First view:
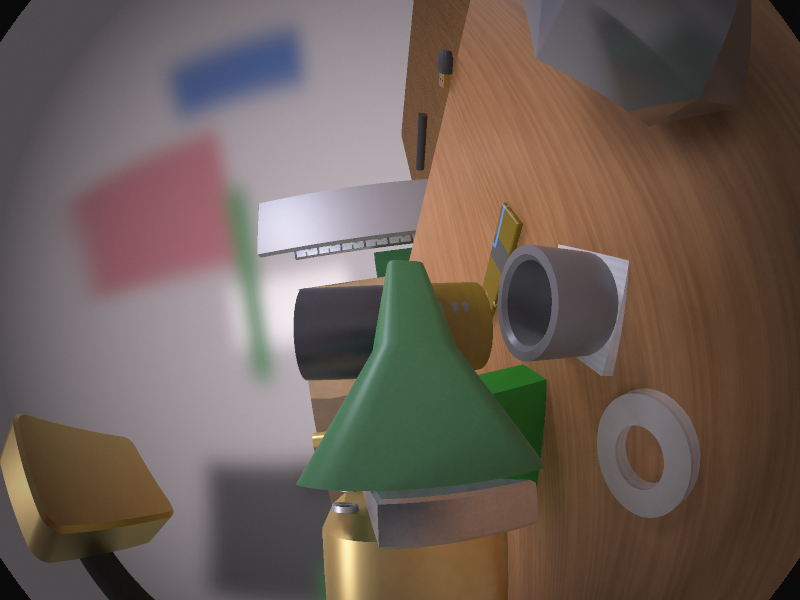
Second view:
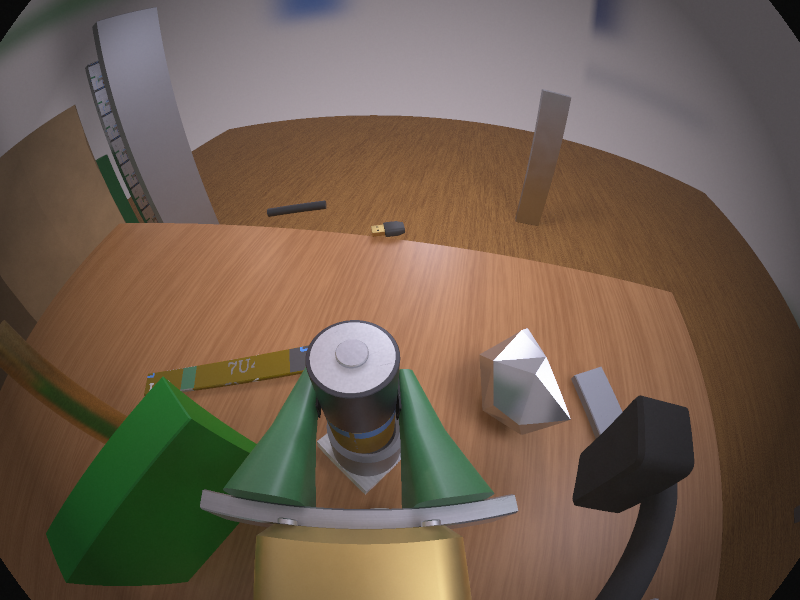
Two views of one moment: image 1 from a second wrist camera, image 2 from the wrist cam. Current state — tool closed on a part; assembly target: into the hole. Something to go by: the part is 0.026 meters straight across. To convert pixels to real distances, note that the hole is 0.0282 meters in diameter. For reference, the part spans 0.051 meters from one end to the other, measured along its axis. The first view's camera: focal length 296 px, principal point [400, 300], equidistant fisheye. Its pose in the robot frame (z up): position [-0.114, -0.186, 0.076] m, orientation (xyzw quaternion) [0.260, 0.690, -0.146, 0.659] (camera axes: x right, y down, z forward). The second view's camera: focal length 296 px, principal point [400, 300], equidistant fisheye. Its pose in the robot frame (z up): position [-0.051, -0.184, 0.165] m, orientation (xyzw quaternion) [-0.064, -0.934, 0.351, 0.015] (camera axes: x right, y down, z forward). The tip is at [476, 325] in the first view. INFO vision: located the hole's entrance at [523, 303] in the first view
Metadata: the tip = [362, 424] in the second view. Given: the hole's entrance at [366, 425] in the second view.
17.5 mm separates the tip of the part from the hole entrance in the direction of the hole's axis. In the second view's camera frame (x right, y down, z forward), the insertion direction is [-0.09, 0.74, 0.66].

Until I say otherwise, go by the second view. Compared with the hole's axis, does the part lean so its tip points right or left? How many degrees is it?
Right, 3°

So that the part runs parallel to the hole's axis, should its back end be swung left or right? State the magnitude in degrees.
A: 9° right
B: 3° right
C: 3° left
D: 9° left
B

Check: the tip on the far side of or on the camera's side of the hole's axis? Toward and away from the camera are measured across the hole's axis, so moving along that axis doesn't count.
Camera's side

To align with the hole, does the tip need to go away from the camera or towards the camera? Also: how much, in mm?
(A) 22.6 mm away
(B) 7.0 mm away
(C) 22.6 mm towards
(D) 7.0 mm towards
B
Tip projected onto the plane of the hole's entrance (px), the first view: [525, 324]
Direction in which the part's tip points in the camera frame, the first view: [0.99, -0.04, 0.11]
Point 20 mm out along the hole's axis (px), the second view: [366, 406]

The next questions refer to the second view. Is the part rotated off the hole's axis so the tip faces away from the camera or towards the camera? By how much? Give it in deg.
Away, 2°

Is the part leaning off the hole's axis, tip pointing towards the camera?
No
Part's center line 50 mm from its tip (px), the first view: [304, 334]
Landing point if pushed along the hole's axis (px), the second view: [363, 439]
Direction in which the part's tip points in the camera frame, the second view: [-0.05, 0.72, 0.70]

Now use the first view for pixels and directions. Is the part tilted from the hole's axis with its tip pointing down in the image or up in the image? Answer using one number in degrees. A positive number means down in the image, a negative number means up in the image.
-3
